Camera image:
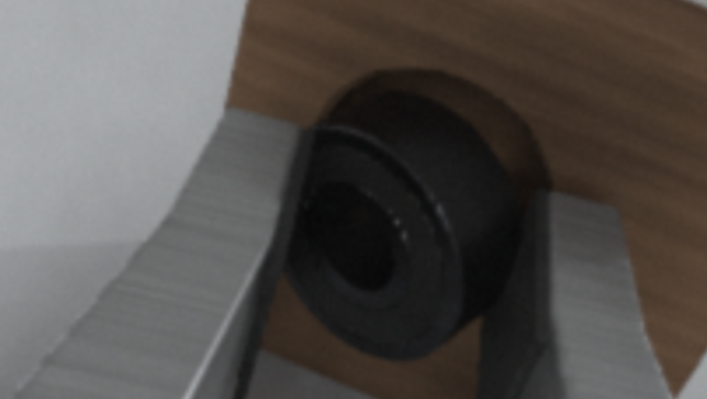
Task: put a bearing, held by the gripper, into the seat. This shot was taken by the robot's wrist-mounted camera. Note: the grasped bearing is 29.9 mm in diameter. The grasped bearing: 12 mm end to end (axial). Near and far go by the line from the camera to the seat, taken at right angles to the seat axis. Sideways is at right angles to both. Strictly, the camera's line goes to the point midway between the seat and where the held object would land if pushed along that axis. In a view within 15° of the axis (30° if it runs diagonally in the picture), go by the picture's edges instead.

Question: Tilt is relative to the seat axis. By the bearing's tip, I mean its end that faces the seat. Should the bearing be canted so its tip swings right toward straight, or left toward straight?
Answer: Left
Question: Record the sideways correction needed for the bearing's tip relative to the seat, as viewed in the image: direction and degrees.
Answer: Left, 22.0°
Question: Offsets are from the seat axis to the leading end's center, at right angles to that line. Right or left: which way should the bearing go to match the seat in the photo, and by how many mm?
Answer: Left, 0.8 mm
